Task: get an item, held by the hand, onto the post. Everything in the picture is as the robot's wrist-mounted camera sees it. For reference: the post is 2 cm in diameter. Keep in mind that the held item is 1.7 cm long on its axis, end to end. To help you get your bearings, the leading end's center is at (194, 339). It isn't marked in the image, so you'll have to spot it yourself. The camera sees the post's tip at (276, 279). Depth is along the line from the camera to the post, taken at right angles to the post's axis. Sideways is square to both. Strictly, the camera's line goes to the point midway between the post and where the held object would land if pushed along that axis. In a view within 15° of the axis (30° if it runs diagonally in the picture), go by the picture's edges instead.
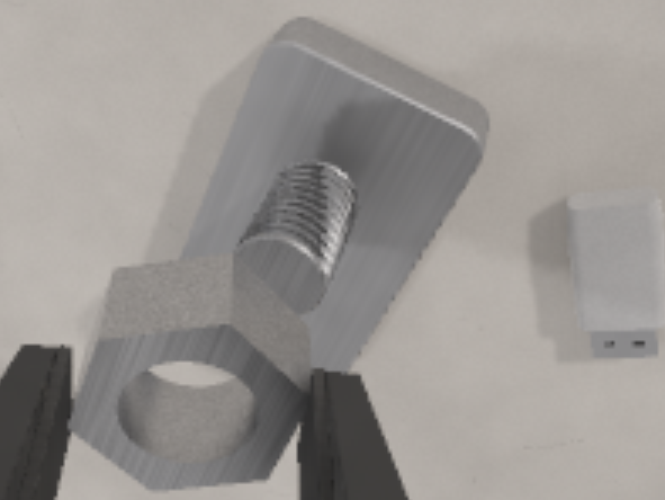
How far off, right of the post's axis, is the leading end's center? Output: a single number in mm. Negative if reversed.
-7.7
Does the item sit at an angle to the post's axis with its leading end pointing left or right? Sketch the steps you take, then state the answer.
Leading end at (194, 339)
10 mm back along its center line: (190, 381)
If it were straight, that would be at (172, 379)
The difference has a component of 17.7 px right
At about 6.55 px/mm, that's 17.7 / 6.55 = 2.7 mm
Its tail end leans asin(2.7 / 10) = 16° that way, so its leading end points left
So: left
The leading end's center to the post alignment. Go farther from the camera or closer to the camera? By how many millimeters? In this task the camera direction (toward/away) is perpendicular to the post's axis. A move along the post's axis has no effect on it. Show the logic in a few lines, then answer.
Leading end at (194, 339), post at (276, 279)
Gap along the axis ≈ 32.3 mm
Pushed straight on, it lands at (254, 234)
Its miss has a component of 29.2 px closer to the camera
Scale that way ≈ 4.17 px/mm
Offset = 29.2 / 4.17 = 7.0 mm
So: 7.0 mm farther
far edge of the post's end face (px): (259, 310)
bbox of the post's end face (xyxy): [231, 239, 322, 317]
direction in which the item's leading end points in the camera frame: [0.02, -0.61, 0.79]
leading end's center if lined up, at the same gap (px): (222, 388)
